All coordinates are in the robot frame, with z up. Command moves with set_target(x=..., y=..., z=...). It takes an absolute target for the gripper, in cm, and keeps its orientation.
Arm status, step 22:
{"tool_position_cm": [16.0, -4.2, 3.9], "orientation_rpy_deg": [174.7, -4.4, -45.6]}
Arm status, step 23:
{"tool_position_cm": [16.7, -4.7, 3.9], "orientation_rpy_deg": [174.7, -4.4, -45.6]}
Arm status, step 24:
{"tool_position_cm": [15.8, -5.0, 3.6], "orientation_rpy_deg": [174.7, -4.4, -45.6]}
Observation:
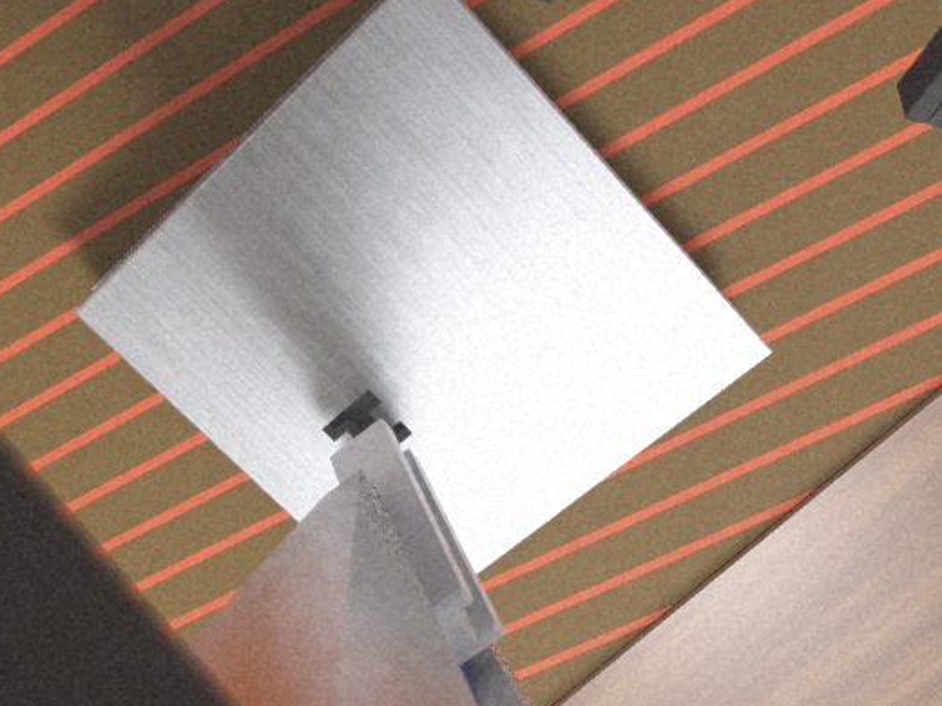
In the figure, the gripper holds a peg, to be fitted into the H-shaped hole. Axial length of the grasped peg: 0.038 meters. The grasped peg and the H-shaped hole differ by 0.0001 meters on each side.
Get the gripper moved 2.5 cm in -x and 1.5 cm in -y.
set_target(x=13.3, y=-6.5, z=3.6)
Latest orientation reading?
[174.7, -4.4, -45.6]
